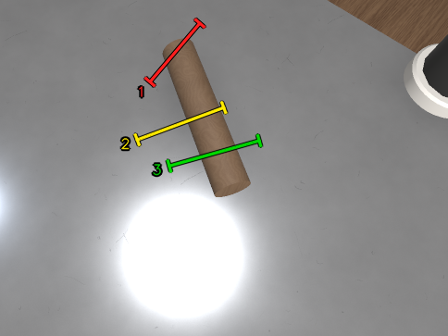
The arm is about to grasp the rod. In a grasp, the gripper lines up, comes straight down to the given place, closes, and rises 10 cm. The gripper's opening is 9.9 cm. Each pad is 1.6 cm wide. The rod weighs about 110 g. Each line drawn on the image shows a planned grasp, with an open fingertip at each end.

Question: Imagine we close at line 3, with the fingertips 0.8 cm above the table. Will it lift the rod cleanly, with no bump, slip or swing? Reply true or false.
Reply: true
